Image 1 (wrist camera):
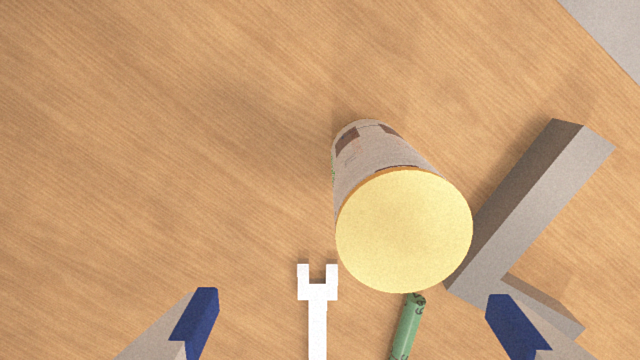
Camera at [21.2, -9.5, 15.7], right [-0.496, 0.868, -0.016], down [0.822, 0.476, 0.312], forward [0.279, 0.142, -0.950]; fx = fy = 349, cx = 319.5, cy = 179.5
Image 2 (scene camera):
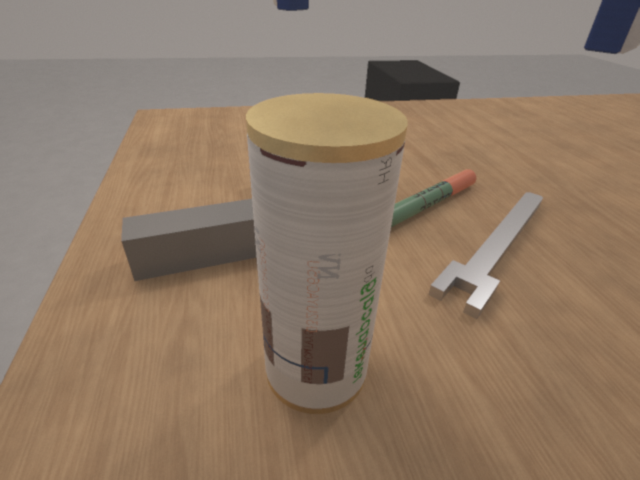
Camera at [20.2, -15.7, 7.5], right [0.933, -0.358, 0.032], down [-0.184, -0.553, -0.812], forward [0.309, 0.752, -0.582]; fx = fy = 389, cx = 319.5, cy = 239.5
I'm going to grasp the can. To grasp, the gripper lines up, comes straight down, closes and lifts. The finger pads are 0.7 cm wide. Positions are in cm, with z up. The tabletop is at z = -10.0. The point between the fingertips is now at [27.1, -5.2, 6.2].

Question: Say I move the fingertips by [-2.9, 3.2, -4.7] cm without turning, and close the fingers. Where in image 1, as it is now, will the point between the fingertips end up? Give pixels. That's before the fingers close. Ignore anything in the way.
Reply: [440, 217]

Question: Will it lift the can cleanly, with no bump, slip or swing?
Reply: No.

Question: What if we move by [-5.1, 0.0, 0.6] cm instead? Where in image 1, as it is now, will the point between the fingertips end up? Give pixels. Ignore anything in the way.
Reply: [454, 178]

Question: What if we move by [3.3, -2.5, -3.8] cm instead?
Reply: [258, 275]
